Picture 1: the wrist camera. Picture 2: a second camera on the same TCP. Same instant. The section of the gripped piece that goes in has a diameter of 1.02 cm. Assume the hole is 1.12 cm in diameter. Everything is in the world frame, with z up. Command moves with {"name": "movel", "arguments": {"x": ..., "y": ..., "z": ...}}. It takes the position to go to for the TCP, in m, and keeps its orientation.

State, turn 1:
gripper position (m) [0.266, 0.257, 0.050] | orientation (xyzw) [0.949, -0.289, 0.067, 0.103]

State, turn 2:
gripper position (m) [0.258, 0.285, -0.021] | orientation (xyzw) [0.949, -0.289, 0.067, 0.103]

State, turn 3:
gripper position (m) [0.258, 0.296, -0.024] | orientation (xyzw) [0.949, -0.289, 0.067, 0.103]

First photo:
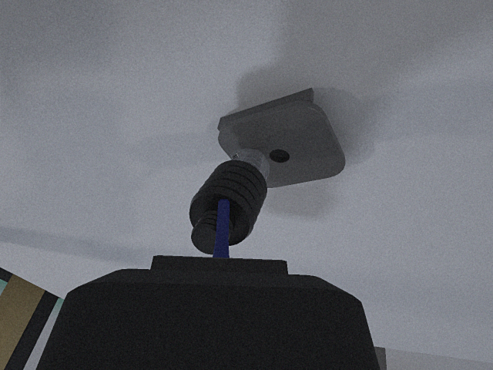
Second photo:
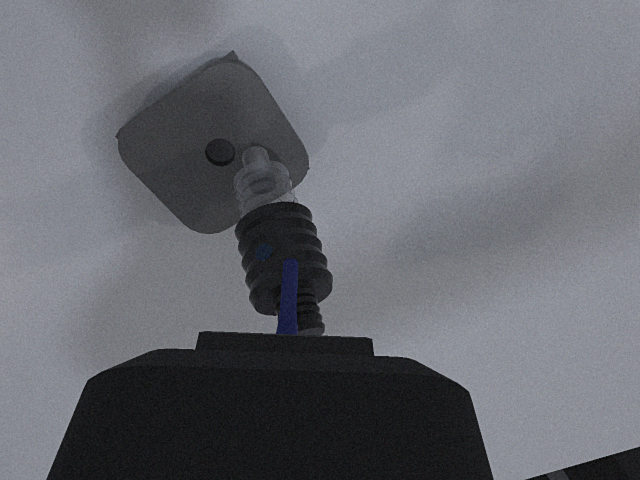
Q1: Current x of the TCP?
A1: 0.258

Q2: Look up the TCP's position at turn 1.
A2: [0.266, 0.257, 0.050]

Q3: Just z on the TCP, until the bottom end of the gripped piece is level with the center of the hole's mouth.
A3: {"name": "movel", "arguments": {"x": 0.258, "y": 0.296, "z": -0.027}}

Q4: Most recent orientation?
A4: [0.949, -0.289, 0.067, 0.103]
